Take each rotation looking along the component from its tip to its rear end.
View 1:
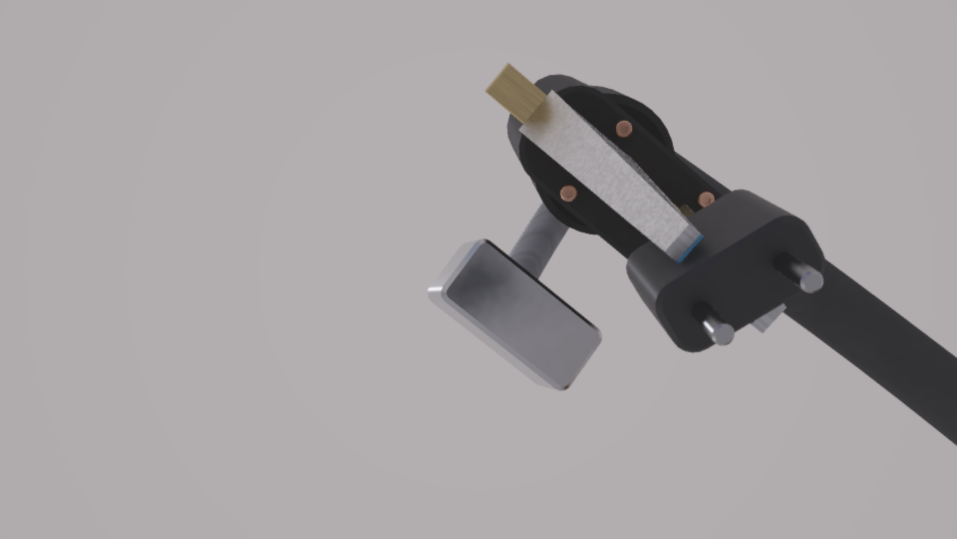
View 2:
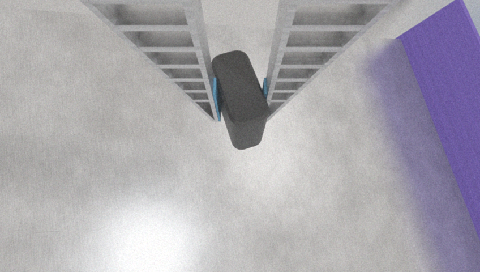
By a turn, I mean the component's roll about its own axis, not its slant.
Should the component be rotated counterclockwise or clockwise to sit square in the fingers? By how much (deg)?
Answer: counterclockwise, 18°
